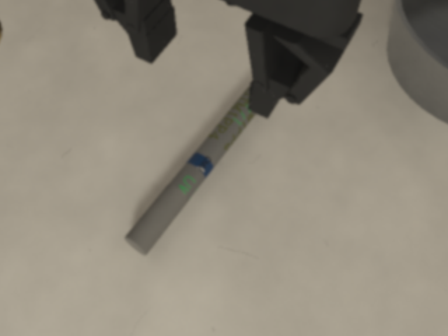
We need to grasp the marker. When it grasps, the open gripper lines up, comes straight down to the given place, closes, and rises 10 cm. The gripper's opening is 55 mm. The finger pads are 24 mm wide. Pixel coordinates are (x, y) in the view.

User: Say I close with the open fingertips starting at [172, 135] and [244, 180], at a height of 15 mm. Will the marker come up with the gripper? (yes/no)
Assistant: no
